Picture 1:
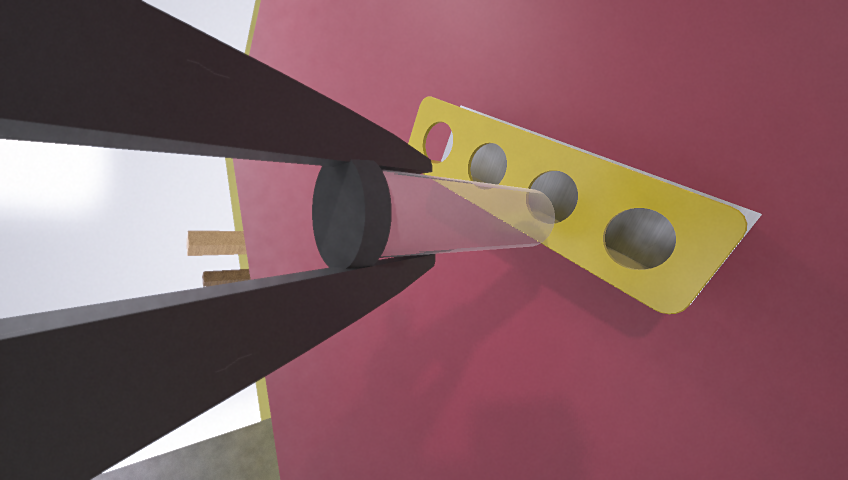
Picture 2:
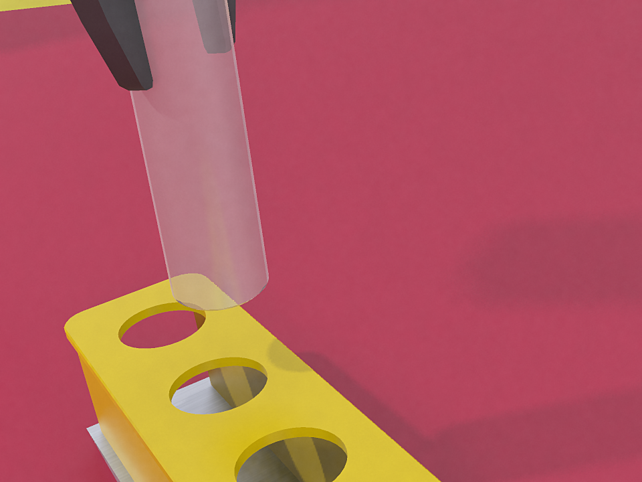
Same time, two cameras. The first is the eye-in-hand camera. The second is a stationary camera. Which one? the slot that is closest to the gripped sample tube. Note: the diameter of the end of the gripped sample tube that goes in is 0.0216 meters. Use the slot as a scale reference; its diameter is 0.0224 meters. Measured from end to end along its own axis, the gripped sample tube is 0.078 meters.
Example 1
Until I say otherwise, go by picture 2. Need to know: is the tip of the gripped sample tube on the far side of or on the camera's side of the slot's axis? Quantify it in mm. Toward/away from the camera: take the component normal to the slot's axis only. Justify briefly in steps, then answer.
Picture 2: tip at (220, 286), slot at (218, 384)
Picture 1: tip at (529, 218), slot at (550, 197)
Let g be the gap along the axis, d the offset away from picture 2's camera, and s the offset to the right in picture 2
s ≈ 5.4 mm
In picture 2 it looks 20.8 mm out along the axis: 0.85 g + 0.52 d - 0.01 s = 20.8
In picture 1 it looks 6.7 mm out along the axis: 0.4 g - 0.72 d + 0.57 s = 6.7
Solving: g = 20.6 mm, d = 6.4 mm
Final answer: Far side, 6.4 mm

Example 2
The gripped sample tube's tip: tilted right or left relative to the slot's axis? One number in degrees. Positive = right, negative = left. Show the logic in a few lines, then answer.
Tip at (220, 286)
50 mm back along its center line: (182, 72)
If it were straight, that would be at (171, 67)
The difference has a component of 9.6 px right
At about 5.06 px/mm, that's 9.6 / 5.06 = 1.9 mm
Its rear end leans asin(1.9 / 50) = 2° that way, so its tip points left
Final answer: -2

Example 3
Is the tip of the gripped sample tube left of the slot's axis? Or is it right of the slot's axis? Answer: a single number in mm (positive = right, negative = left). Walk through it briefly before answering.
Tip at (220, 286), slot at (218, 384)
Gap along the axis ≈ 20.5 mm
Pushed straight in, it lands at (238, 364)
Its miss has a component of 24.3 px right
Scale that way ≈ 4.46 px/mm
Offset = 24.3 / 4.46 = 5.4 mm
Final answer: 5.4
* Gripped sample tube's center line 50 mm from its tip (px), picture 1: (430, 215)
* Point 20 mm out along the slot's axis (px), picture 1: (528, 195)
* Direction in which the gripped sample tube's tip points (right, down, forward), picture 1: [0.76, -0.03, 0.65]
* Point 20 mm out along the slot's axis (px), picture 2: (199, 306)
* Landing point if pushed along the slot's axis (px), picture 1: (551, 217)
